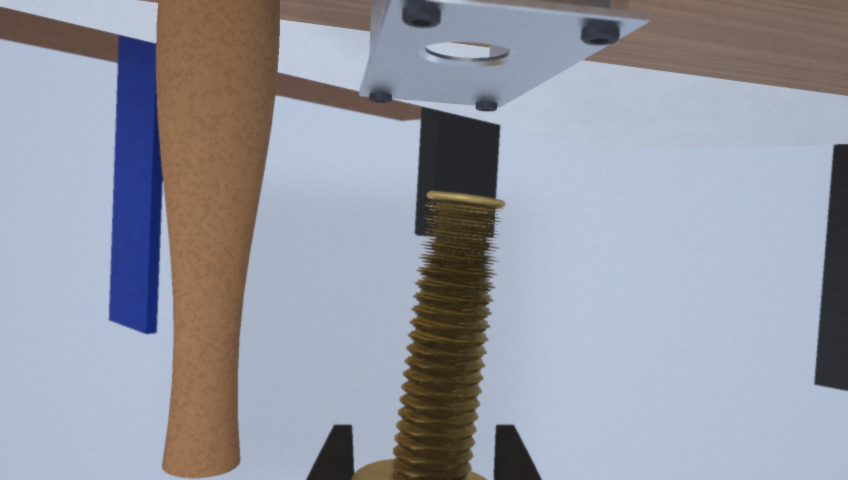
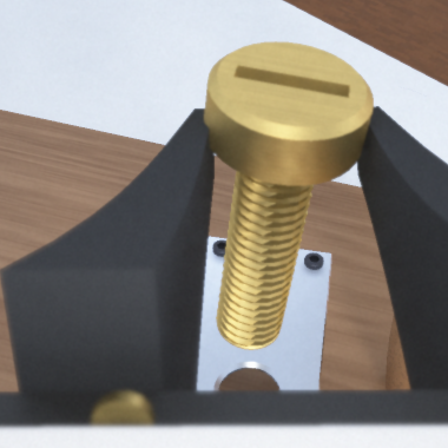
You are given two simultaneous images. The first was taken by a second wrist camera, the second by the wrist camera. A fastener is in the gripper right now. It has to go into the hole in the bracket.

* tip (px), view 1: (466, 196)
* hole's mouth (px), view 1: (467, 55)
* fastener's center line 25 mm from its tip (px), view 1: (449, 323)
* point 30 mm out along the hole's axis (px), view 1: (458, 211)
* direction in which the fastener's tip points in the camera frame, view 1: [0.13, -0.99, -0.03]
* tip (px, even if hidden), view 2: (248, 324)
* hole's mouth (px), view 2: (249, 391)
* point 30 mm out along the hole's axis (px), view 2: (254, 317)
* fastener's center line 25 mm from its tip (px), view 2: (261, 252)
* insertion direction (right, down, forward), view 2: [-0.03, 0.77, 0.63]
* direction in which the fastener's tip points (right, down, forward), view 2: [-0.11, 0.76, 0.64]
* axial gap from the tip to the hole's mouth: 27.0 mm
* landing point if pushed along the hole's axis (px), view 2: (244, 390)
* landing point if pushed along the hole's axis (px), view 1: (474, 56)
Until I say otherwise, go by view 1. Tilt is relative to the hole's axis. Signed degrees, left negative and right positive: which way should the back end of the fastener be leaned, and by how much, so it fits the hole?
+4°
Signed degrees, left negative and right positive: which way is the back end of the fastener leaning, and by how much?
-4°
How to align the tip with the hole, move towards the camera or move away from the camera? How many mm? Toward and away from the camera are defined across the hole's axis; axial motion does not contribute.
towards, 0.4 mm
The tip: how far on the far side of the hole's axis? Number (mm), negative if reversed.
+0.4
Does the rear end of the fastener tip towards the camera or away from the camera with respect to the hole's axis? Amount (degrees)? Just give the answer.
towards, 1 degree
